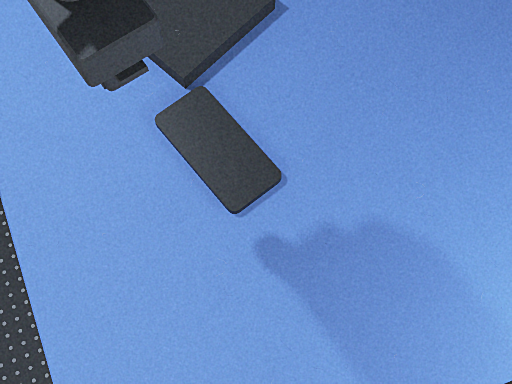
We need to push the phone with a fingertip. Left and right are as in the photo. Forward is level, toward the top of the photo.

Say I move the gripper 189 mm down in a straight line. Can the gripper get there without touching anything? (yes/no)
no
